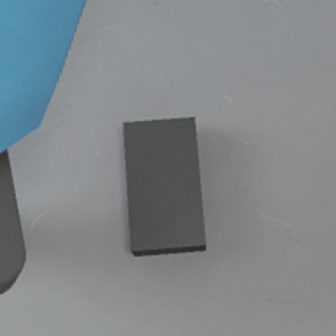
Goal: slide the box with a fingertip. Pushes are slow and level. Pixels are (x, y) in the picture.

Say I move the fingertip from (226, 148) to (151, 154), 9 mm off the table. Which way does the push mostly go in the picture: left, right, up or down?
left

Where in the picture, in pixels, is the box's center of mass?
(164, 187)

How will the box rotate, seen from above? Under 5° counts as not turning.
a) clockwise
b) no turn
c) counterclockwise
c
